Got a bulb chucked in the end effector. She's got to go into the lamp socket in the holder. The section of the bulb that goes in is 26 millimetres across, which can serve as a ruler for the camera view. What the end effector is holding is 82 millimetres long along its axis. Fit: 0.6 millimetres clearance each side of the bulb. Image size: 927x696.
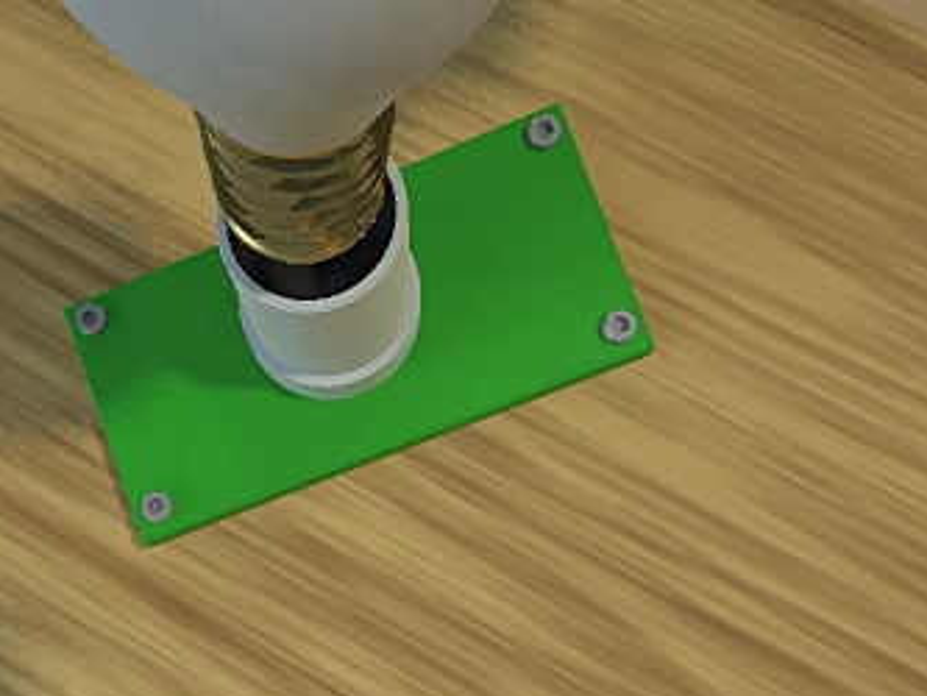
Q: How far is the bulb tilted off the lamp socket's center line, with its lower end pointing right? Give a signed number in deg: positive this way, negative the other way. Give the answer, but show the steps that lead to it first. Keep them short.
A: Lower end at (299, 182)
30 mm back along its center line: (290, 18)
If it were straight, that would be at (262, 19)
The difference has a component of 28.5 px right
At about 9.03 px/mm, that's 28.5 / 9.03 = 3.2 mm
Its rear end leans asin(3.2 / 30) = 6° that way, so its lower end points left
So: -6

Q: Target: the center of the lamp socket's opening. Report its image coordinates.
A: (310, 215)

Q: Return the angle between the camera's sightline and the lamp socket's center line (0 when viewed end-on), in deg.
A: 31

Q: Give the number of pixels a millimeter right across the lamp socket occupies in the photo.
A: 6.4

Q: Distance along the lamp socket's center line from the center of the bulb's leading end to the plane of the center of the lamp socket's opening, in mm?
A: 8.8 mm

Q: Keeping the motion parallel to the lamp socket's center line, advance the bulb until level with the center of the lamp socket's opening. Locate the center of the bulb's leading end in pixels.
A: (307, 216)

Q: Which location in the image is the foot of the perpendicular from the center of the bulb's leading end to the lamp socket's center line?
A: (302, 181)
